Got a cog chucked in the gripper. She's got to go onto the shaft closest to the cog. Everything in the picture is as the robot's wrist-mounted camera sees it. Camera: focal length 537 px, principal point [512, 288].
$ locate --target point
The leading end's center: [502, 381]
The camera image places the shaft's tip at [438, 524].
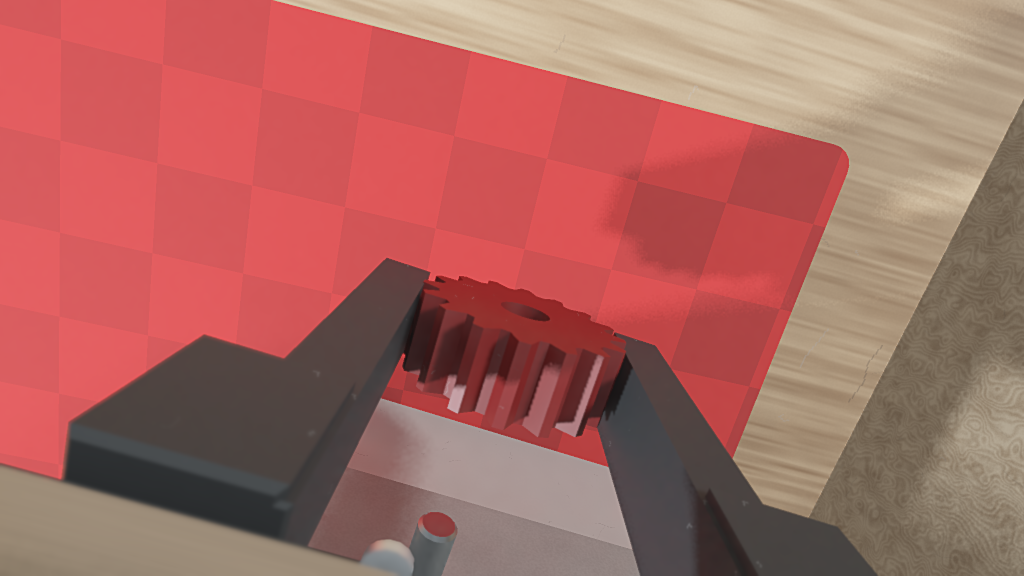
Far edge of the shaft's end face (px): [443, 513]
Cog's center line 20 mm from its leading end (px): [524, 314]
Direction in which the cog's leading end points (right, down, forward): [-0.29, 0.94, 0.20]
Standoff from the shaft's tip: 34.3 mm
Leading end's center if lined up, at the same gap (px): [480, 410]
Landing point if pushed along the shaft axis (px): [465, 483]
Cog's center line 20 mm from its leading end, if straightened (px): [526, 316]

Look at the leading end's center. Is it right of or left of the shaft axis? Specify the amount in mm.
Right, 2.9 mm

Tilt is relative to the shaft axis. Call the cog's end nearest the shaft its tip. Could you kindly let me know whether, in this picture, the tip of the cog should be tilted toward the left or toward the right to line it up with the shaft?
The tip should be tilted toward the left.

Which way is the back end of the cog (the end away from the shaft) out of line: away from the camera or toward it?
Away from the camera

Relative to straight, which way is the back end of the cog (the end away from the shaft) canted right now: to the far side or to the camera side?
Far side

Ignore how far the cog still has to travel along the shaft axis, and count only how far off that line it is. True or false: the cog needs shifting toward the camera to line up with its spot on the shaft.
True
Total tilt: 4°
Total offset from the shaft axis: 20.1 mm
